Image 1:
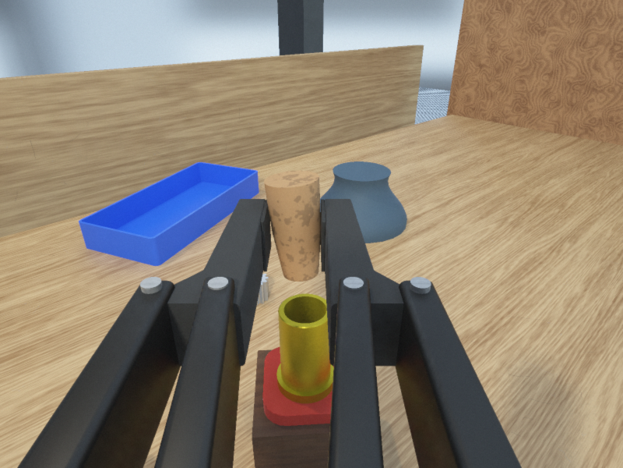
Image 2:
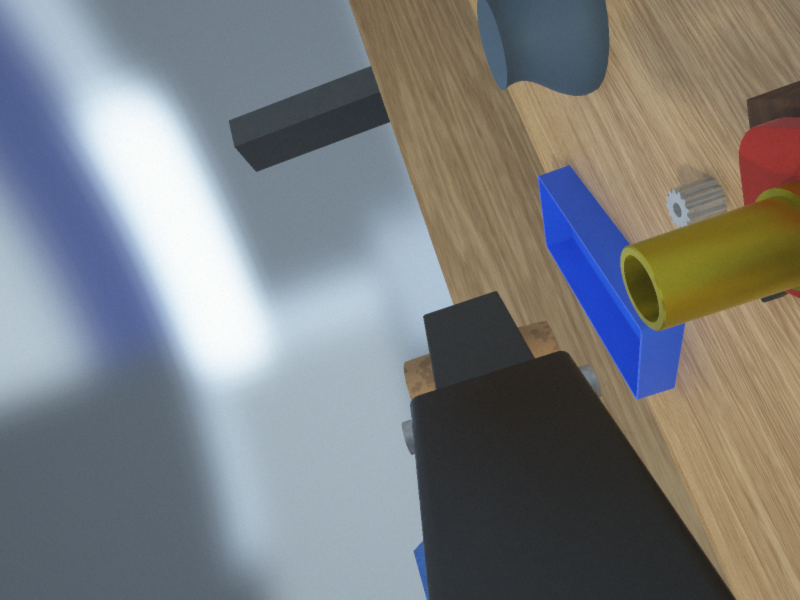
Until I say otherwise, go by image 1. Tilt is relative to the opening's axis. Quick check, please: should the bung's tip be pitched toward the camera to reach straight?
No
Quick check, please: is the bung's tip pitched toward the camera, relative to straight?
Yes
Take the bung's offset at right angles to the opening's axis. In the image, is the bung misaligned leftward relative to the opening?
Yes
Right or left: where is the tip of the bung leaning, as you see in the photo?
right
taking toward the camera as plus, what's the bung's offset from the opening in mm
+11.2 mm
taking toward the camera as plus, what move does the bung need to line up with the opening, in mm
-11.2 mm
